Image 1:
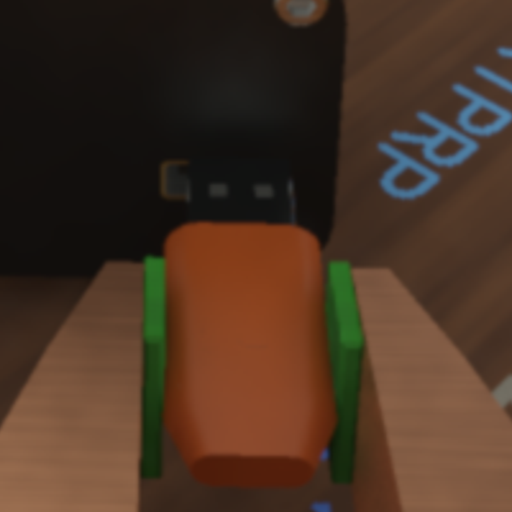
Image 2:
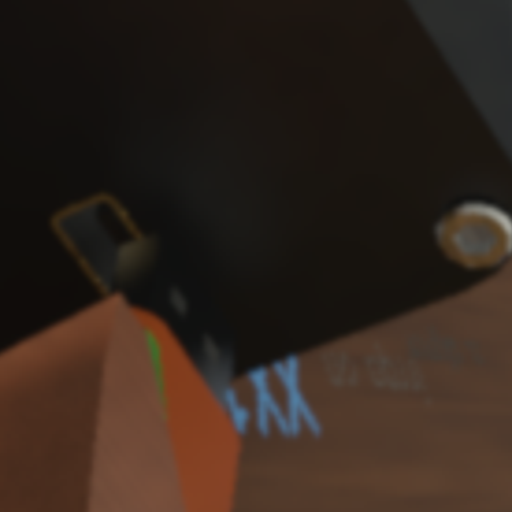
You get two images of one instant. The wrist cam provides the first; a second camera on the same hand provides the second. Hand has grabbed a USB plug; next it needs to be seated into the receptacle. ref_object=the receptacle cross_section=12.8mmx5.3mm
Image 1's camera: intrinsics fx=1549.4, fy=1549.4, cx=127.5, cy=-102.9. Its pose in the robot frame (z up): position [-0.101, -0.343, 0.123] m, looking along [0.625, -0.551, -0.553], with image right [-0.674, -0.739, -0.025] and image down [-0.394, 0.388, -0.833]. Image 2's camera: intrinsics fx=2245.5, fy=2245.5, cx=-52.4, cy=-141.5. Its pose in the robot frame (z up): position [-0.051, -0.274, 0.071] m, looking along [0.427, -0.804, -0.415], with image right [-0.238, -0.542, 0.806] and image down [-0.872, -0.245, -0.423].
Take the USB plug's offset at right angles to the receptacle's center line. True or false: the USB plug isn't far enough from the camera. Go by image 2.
True
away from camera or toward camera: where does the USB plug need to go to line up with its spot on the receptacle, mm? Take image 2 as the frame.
away from camera, 1.3 mm
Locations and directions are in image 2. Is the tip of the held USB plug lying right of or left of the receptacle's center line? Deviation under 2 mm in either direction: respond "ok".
right
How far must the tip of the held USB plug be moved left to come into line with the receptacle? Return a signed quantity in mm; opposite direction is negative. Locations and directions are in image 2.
5.1
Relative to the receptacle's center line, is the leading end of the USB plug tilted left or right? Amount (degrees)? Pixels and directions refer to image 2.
0°
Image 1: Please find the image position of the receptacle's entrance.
(217, 179)
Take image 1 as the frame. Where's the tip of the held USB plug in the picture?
(238, 170)
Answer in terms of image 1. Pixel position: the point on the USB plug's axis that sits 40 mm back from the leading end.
(251, 458)
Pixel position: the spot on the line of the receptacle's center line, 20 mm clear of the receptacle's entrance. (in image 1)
(220, 306)
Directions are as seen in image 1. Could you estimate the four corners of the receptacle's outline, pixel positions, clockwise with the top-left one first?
(164, 163), (270, 163), (269, 195), (165, 195)
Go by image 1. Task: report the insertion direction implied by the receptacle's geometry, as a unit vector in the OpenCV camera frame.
[0.03, -0.55, 0.83]
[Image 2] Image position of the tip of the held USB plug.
(179, 290)
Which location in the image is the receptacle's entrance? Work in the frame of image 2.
(121, 264)
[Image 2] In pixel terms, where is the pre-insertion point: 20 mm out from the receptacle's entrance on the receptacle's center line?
(85, 425)
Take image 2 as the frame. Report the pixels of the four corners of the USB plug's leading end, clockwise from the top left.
(118, 245), (165, 227), (238, 335), (191, 352)
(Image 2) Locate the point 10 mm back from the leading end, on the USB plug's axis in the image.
(164, 370)
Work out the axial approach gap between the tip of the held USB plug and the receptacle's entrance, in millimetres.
3.3 mm
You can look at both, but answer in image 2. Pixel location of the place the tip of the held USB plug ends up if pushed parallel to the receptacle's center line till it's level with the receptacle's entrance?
(183, 266)
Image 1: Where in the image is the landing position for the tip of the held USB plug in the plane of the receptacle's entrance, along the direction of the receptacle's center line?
(237, 151)
